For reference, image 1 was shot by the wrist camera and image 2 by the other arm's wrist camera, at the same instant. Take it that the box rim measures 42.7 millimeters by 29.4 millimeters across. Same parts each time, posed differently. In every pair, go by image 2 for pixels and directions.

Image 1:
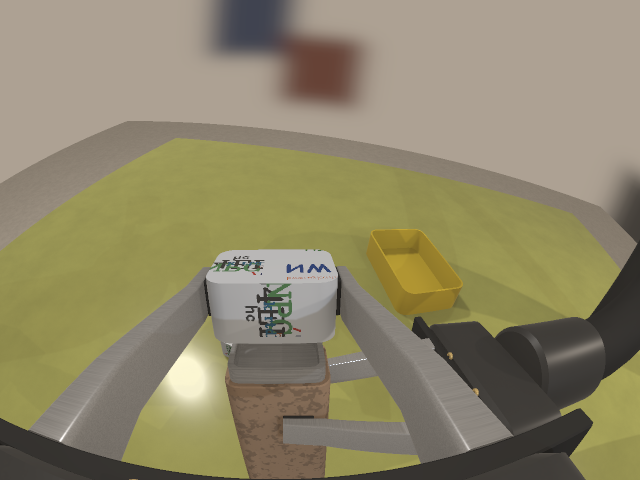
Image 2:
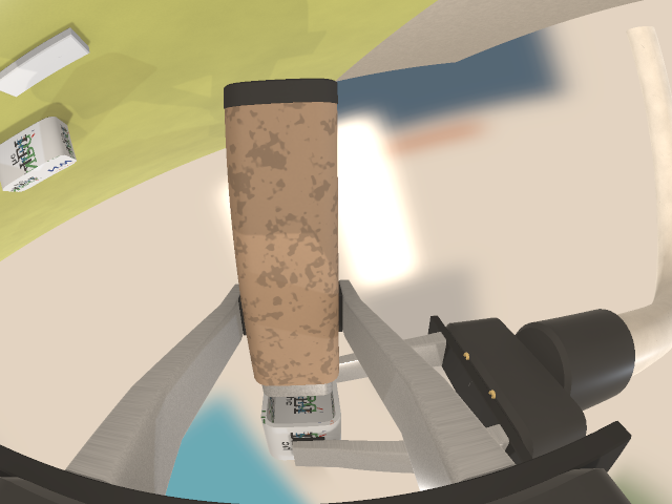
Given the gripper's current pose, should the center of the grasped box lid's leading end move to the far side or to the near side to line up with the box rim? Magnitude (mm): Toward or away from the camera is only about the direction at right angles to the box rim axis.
0 mm

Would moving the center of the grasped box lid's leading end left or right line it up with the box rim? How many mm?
0 mm

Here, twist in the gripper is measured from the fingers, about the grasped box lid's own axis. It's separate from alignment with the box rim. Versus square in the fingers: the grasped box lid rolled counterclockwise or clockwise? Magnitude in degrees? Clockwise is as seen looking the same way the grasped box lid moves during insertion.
0 degrees

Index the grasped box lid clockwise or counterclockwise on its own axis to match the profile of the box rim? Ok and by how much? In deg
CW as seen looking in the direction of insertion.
0 degrees
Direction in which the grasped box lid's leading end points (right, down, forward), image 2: [-0.01, -0.94, -0.34]

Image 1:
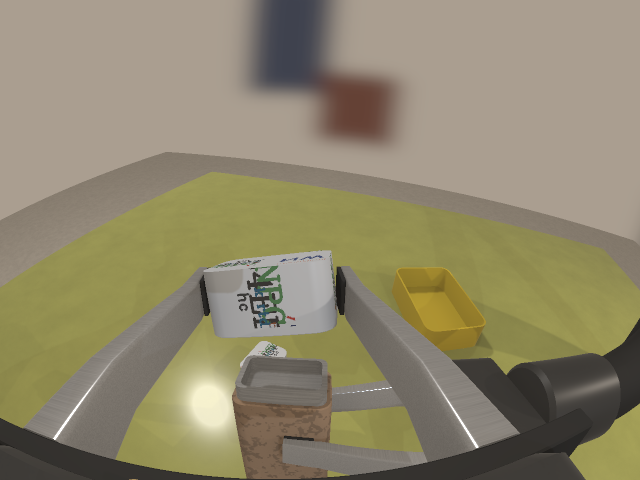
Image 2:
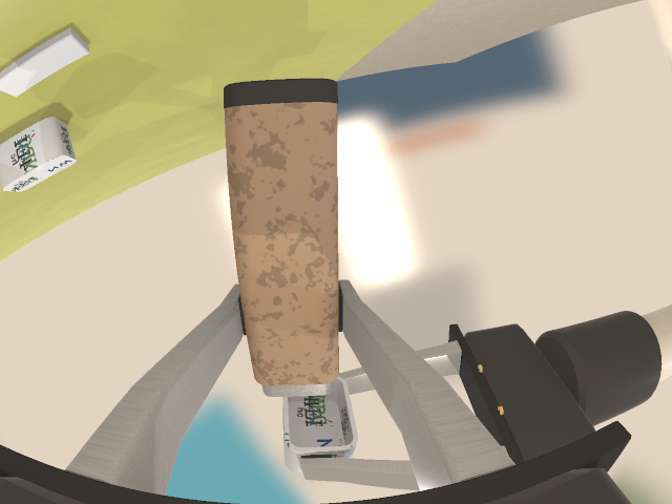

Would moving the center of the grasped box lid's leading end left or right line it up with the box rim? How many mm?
8 mm left

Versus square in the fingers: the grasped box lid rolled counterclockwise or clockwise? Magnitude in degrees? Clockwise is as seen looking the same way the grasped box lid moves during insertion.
10 degrees clockwise

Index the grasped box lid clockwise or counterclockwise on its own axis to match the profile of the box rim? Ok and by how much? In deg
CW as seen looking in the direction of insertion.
3 degrees counterclockwise
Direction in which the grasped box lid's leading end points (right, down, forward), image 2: [0.11, -0.88, -0.46]

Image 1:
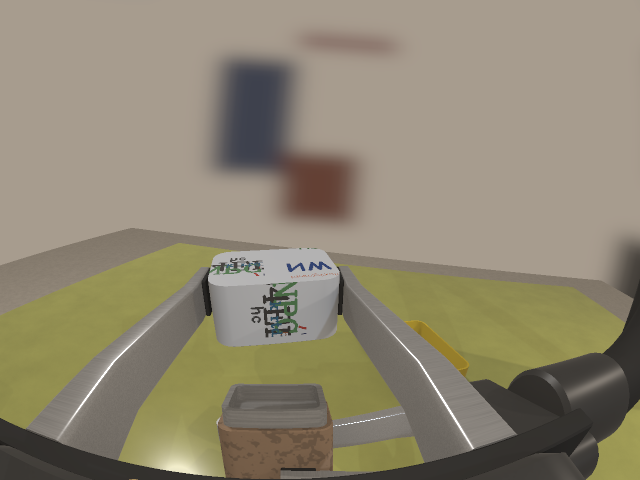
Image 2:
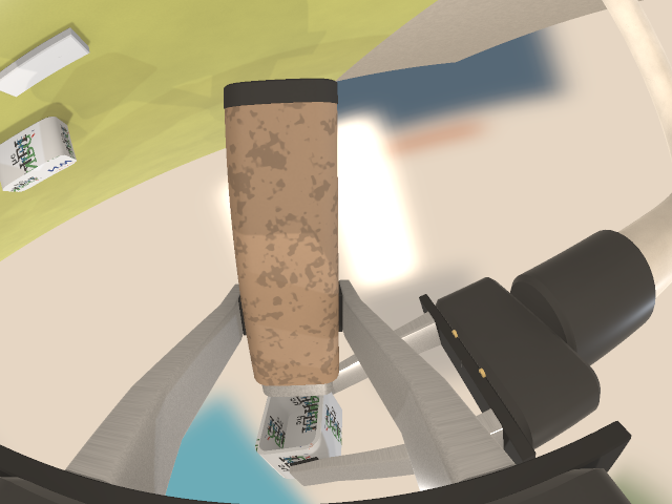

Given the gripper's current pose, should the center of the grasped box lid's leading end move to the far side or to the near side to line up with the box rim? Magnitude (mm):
0 mm

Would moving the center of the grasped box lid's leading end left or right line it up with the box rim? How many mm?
6 mm right

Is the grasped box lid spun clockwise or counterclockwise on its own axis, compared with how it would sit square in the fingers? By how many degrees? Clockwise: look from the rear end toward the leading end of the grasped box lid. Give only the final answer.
8 degrees counterclockwise

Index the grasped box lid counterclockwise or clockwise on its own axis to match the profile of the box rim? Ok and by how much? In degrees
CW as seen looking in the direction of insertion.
8 degrees clockwise
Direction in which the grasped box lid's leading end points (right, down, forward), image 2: [-0.38, -0.86, -0.35]

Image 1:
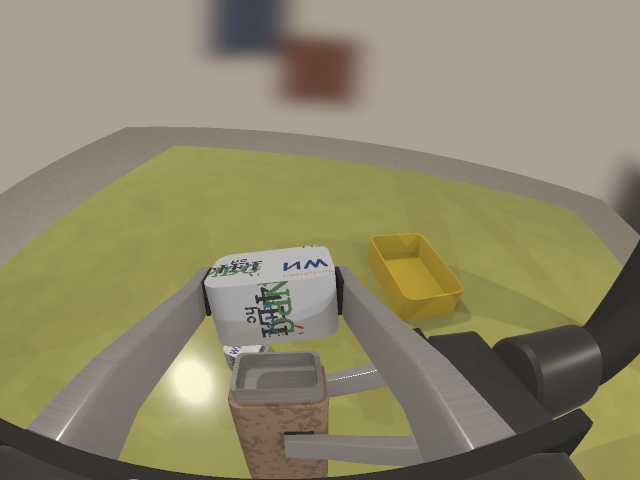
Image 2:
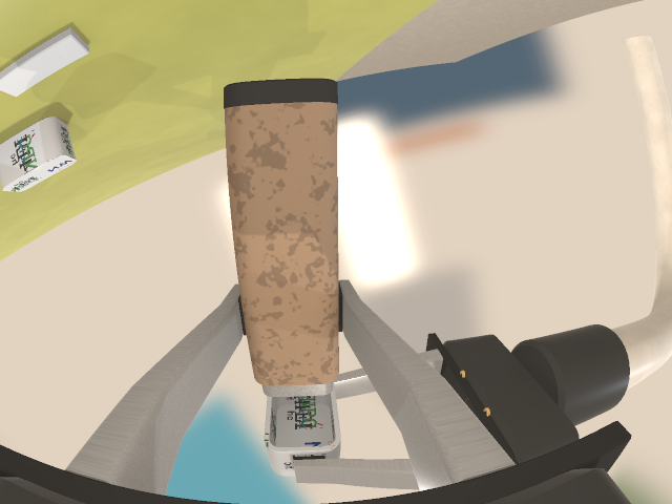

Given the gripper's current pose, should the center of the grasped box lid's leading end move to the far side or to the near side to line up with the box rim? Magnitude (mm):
3 mm to the far side

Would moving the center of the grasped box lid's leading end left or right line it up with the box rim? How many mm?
1 mm right

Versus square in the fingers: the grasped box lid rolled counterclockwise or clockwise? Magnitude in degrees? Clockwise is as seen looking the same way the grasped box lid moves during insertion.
0 degrees

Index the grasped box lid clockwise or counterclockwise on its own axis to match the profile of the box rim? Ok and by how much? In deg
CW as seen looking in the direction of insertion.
0 degrees
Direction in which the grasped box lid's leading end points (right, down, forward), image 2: [0.01, -0.91, -0.41]
